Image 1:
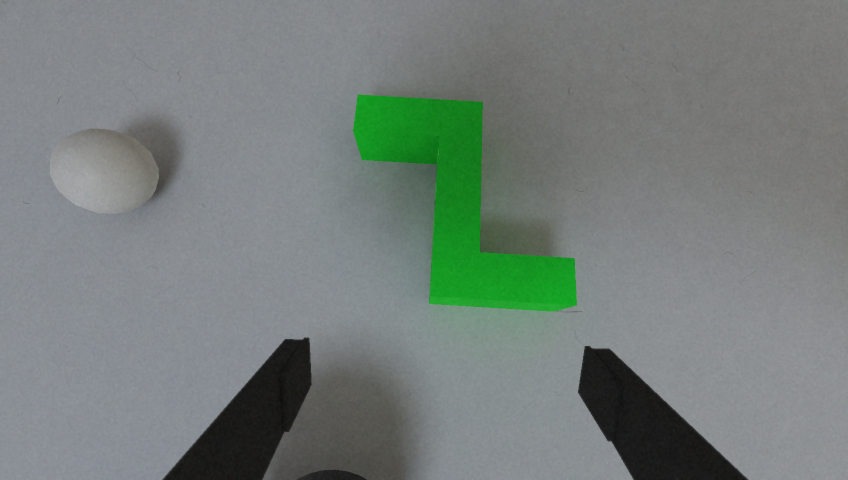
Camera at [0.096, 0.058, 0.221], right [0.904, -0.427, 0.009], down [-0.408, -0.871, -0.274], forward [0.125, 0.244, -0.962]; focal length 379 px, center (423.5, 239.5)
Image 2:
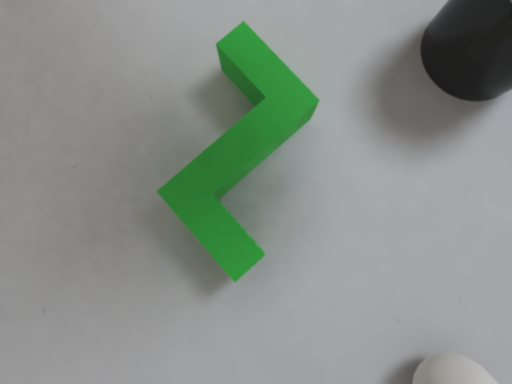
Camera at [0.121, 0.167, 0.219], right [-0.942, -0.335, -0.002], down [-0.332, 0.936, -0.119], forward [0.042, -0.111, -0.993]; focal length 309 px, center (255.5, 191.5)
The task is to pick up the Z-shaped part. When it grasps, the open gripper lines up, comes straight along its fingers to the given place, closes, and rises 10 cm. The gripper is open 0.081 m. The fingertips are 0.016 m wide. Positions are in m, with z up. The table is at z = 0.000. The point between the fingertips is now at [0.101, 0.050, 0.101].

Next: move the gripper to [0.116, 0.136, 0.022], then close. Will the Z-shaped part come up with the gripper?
No.
